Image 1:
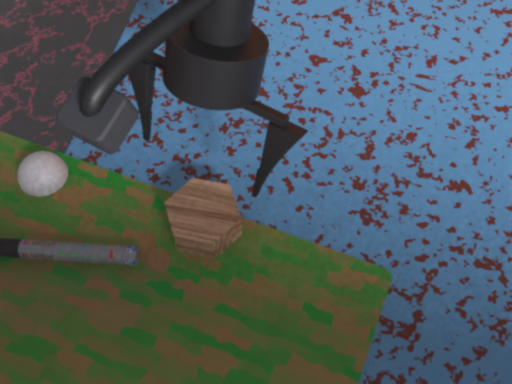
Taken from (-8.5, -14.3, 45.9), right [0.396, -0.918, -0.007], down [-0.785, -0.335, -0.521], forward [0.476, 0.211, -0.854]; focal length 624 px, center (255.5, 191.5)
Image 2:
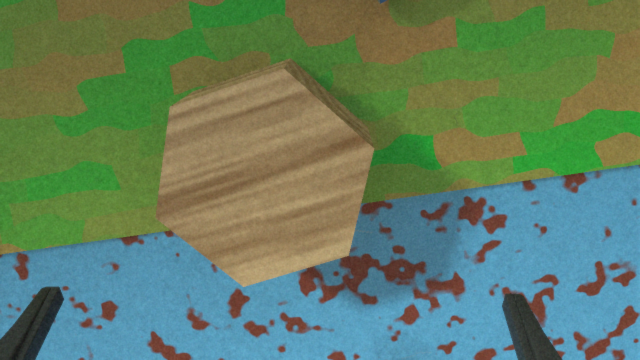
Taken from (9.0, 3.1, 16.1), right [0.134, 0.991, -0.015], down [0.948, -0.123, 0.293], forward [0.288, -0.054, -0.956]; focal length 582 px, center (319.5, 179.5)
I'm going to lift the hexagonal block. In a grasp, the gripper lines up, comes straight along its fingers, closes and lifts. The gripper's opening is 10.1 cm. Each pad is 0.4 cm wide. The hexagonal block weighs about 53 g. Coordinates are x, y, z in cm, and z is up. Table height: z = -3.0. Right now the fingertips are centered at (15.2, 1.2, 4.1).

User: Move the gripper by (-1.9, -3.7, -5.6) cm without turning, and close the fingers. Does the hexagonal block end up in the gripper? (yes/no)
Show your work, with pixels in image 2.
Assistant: Open fingertips: (11, 167) and (330, 171)
Their height above the table: 1.5 cm
Way in: a finger hits the hexagonal block at (332, 210).
Answer: no

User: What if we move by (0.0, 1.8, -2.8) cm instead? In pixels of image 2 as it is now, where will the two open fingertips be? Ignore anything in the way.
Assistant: (170, 236) and (540, 241)

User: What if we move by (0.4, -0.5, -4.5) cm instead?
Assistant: (116, 236) and (446, 241)
